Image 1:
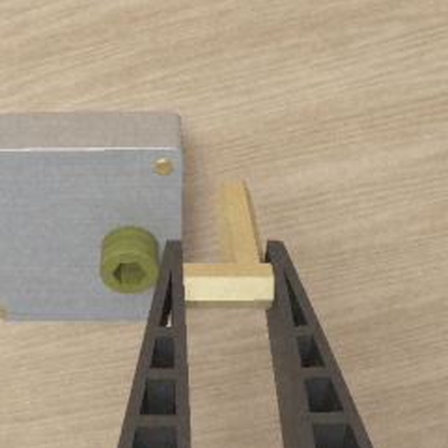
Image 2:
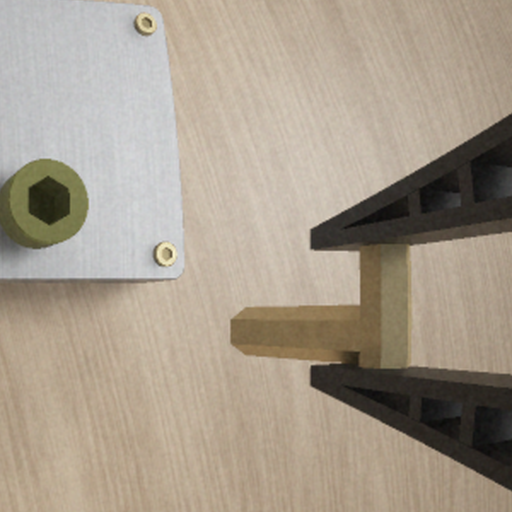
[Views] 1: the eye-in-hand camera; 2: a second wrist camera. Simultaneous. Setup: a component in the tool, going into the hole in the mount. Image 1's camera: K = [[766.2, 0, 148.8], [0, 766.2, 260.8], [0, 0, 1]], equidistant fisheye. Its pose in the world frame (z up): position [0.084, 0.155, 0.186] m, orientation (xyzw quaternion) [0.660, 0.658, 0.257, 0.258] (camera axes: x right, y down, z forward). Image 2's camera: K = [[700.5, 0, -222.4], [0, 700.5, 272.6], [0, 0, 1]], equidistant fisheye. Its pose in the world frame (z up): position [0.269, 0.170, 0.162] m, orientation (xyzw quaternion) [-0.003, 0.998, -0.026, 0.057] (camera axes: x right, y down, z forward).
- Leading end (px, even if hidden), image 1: (231, 192)
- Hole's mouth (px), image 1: (129, 273)
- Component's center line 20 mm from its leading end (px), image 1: (239, 238)
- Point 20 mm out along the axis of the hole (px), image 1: (128, 326)
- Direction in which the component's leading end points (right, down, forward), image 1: [0.00, -0.58, 0.82]
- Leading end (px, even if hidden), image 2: (244, 331)
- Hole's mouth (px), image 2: (49, 200)
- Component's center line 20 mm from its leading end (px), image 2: (313, 333)
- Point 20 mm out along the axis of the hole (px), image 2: (80, 182)
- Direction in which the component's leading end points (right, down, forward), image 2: [-0.02, 0.05, 1.00]
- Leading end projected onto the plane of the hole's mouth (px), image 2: (217, 329)
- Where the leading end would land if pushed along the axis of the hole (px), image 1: (227, 166)

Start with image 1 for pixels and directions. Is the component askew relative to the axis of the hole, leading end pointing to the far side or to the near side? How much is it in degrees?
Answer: 7 degrees to the far side

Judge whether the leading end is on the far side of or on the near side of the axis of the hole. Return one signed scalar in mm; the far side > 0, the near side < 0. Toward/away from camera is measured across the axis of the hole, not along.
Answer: -35.7

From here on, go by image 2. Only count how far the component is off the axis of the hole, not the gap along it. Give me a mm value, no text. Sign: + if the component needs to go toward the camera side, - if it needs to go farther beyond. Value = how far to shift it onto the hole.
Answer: 33.0

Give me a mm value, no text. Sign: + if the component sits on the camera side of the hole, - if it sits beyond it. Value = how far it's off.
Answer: -33.0
